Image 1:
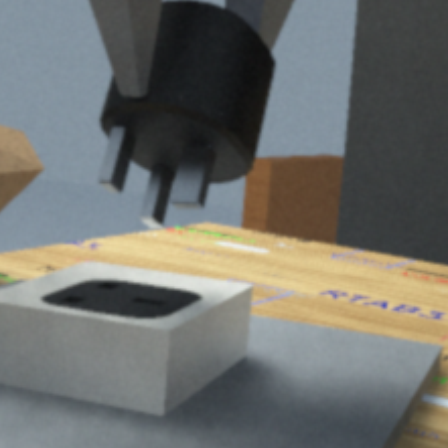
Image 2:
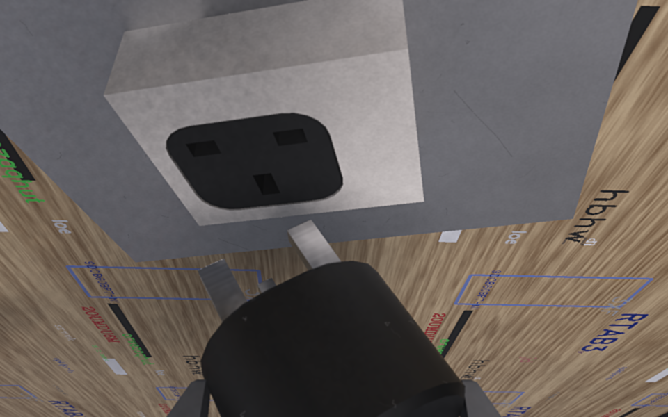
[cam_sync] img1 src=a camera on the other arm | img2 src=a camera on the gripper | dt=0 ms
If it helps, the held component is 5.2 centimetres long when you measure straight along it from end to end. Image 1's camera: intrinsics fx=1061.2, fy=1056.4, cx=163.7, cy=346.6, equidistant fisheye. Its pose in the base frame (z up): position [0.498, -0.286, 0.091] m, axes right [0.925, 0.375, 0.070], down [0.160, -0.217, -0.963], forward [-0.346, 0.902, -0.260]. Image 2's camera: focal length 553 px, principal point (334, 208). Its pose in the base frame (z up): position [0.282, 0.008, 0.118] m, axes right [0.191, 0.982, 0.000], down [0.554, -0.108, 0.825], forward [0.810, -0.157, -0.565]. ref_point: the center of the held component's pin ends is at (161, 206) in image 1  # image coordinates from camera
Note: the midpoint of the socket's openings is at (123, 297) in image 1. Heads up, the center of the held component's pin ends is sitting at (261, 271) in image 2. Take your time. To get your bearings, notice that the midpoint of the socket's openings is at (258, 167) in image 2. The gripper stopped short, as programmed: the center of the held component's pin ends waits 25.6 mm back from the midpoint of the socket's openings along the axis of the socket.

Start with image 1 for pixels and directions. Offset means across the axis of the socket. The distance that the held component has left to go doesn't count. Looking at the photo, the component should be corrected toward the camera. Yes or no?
No

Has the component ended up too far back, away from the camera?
No

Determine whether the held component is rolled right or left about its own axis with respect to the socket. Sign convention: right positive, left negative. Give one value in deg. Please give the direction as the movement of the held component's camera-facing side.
-11.0

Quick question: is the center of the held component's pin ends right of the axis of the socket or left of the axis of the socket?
Right

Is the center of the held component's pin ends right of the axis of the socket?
Yes

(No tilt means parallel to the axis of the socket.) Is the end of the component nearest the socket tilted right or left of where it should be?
left

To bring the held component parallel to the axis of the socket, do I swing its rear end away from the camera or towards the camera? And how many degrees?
Towards, 29.2°

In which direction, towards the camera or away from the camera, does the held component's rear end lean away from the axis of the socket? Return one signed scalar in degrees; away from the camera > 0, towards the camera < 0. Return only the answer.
29.2

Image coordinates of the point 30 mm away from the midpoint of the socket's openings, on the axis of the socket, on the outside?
(130, 186)

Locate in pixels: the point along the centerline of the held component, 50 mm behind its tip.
(202, 46)

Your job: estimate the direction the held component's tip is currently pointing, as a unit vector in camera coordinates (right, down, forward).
[-0.23, 0.94, -0.25]

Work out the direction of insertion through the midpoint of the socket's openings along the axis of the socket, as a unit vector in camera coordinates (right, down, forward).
[-0.07, 0.96, 0.26]

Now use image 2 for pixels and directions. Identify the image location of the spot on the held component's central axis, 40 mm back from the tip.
(345, 412)

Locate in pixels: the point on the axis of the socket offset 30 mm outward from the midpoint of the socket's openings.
(248, 270)

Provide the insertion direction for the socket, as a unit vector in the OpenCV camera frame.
[0.00, -0.83, 0.56]

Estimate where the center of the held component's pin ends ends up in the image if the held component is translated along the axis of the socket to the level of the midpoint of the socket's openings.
(268, 187)

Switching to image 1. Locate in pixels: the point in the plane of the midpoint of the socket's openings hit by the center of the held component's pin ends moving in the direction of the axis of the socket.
(154, 302)
